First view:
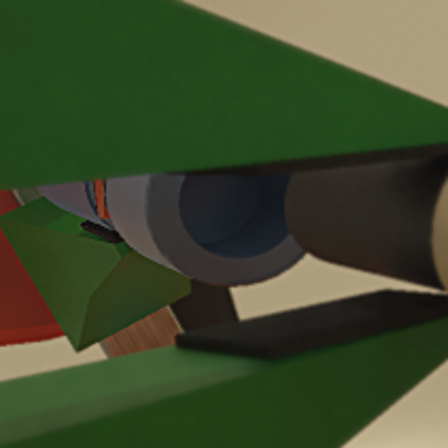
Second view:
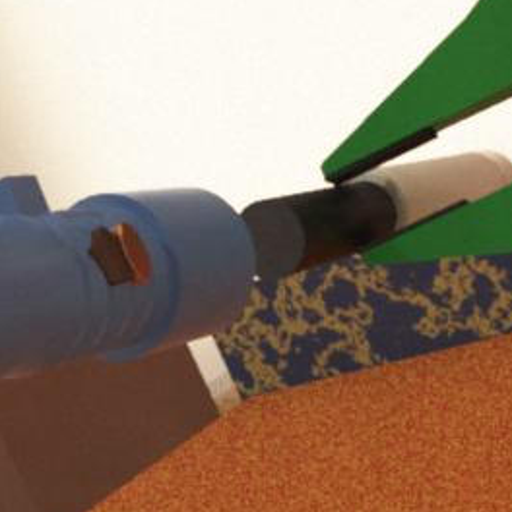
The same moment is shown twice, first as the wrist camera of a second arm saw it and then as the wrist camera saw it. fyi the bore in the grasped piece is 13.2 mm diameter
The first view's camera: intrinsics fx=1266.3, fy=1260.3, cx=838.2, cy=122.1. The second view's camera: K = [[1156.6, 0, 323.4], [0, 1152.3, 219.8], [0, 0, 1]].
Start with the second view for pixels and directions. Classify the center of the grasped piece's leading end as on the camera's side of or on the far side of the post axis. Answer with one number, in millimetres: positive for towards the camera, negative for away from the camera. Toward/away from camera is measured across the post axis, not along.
2.3
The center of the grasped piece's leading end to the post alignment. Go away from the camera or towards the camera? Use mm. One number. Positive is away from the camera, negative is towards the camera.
2.3
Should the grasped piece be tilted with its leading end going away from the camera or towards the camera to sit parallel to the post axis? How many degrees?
0°
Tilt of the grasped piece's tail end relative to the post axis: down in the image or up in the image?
up
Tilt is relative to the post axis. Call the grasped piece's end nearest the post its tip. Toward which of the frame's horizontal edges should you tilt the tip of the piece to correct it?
Toward the top edge
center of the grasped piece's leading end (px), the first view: (242, 200)
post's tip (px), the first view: (348, 203)
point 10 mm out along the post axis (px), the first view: (311, 197)
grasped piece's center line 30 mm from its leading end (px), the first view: (165, 178)
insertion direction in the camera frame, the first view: [0.68, 0.01, -0.74]
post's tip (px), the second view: (267, 239)
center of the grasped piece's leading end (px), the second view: (191, 261)
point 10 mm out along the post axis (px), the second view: (233, 248)
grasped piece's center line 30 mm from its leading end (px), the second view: (33, 292)
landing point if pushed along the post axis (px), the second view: (281, 238)
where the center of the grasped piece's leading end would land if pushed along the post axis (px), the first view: (326, 214)
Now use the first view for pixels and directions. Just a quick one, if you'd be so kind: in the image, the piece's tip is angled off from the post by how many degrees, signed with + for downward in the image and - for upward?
+2°
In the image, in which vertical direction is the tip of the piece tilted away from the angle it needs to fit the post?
Down
